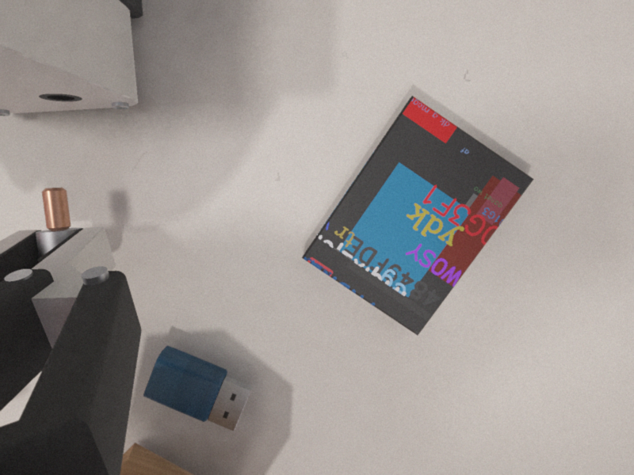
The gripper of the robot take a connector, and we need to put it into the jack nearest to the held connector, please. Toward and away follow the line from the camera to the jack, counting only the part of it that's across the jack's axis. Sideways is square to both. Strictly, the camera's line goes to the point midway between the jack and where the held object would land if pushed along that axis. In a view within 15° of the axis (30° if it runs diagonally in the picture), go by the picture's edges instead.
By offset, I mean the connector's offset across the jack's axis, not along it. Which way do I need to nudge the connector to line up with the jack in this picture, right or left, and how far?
Right, 4 mm
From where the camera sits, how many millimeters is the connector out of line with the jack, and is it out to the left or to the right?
4 mm, to the left
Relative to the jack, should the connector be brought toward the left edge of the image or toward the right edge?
It should be brought toward the right edge.
